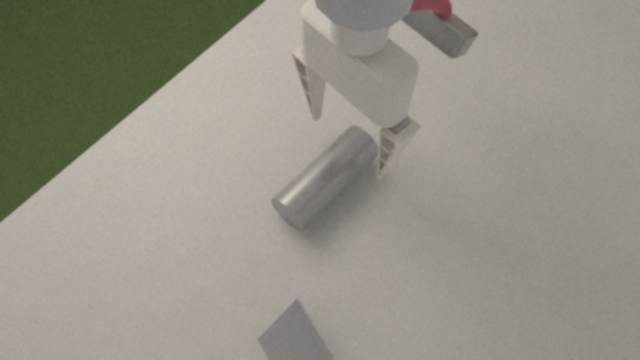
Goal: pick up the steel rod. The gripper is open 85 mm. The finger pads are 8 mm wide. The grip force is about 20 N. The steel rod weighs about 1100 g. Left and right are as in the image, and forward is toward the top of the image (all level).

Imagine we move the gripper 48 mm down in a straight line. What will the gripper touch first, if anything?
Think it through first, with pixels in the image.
Path of the gripper's tip: [347, 146] to [345, 170]
Height above the table: 30 mm to -18 mm
After 31 mm, a finger hits the table at [380, 189].
Answer: The table
